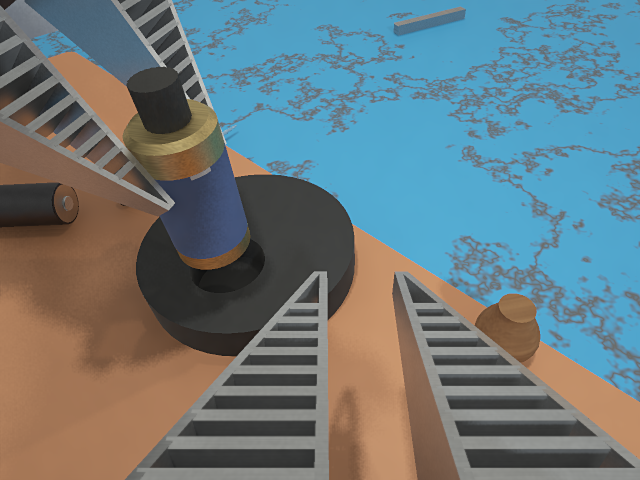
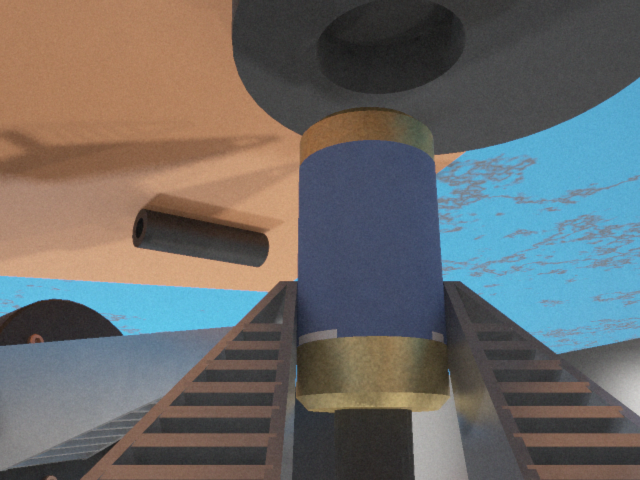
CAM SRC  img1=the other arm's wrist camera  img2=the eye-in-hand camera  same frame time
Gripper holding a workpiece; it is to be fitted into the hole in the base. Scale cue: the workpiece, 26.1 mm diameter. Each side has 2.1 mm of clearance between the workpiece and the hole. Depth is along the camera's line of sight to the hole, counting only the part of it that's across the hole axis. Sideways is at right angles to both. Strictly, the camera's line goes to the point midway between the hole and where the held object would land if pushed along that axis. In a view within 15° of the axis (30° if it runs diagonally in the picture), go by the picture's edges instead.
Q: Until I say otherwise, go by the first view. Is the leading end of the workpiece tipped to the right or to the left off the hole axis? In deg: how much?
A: 1° right

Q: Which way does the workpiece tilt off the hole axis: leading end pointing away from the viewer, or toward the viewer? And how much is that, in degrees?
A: 2° away

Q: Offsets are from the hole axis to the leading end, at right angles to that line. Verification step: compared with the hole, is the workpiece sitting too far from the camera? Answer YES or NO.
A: NO

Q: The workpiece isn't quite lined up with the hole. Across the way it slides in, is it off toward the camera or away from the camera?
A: toward
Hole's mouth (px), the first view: (227, 263)
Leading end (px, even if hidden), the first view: (215, 244)
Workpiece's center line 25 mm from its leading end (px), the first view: (196, 193)
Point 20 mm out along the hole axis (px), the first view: (215, 227)
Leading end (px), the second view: (365, 136)
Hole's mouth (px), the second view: (389, 51)
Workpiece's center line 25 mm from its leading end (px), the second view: (368, 257)
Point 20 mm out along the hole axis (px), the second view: (398, 139)
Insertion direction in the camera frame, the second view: [-0.05, -0.94, 0.33]
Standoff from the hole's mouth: 17.5 mm
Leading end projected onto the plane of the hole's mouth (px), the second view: (359, 61)
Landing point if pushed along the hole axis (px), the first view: (226, 275)

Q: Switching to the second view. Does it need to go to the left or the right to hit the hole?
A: right

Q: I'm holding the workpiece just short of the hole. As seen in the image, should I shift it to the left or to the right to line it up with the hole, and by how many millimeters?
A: To the right, 6.2 mm

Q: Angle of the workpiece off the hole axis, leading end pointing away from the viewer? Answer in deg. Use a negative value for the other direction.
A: 0

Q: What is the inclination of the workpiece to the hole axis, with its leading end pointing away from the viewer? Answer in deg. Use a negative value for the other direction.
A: 0
